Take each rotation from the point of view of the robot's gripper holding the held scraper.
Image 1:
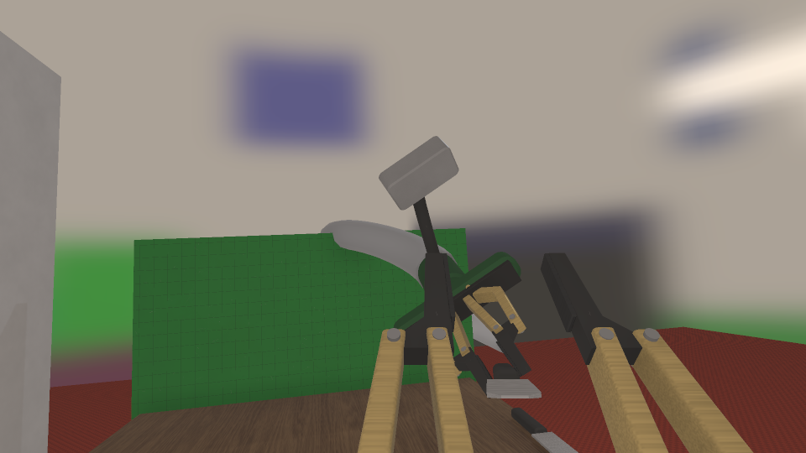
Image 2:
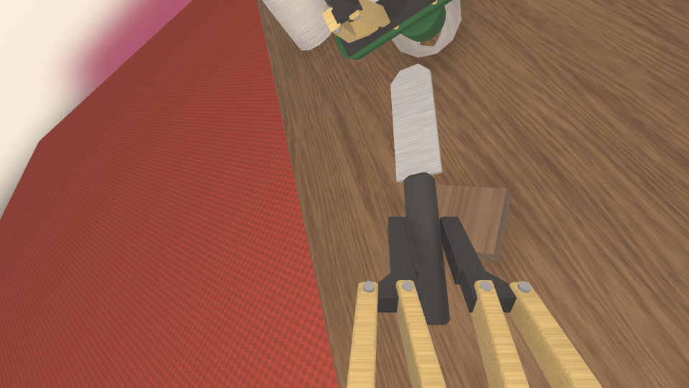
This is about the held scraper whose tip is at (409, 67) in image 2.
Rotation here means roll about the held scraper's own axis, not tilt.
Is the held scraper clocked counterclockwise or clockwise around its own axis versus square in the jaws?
counterclockwise
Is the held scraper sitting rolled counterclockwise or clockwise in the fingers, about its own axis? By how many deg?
counterclockwise, 31°
